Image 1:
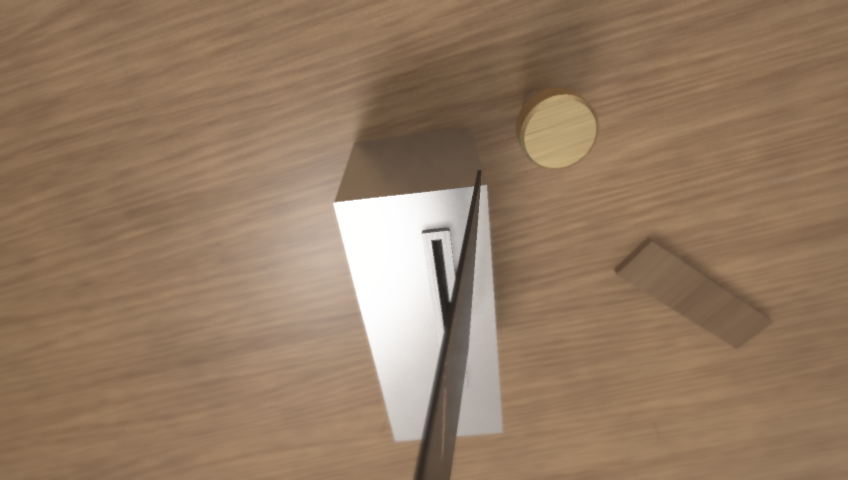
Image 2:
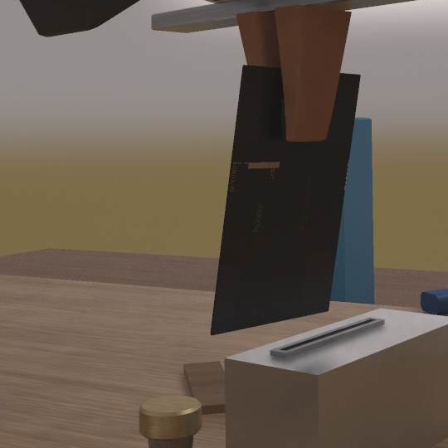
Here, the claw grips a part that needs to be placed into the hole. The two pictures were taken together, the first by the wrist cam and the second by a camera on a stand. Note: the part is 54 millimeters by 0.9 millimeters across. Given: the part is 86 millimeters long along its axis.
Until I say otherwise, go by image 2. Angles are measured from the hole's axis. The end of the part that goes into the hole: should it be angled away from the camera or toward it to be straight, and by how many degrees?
Toward the camera, 7°
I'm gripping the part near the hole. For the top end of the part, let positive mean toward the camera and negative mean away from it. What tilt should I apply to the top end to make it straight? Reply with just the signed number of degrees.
-7
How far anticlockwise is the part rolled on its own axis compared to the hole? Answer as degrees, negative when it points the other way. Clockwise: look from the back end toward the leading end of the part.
-7
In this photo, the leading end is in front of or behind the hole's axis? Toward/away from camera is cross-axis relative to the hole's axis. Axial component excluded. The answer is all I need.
In front
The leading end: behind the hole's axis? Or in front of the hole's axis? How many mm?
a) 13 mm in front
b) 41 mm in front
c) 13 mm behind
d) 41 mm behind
a
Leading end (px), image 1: (472, 270)
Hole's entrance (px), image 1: (447, 322)
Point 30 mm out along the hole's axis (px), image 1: (453, 409)
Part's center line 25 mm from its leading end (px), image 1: (461, 342)
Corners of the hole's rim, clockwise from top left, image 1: (431, 240), (441, 238), (460, 388), (452, 388)
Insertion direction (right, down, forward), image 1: [0.00, -0.53, 0.85]
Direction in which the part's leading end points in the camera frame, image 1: [0.18, -0.53, 0.83]
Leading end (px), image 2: (273, 322)
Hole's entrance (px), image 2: (331, 333)
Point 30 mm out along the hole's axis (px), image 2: (330, 248)
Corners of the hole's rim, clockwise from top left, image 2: (278, 349), (371, 318), (377, 319), (285, 350)
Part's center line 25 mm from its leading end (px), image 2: (282, 250)
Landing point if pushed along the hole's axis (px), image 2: (273, 343)
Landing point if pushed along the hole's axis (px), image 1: (470, 254)
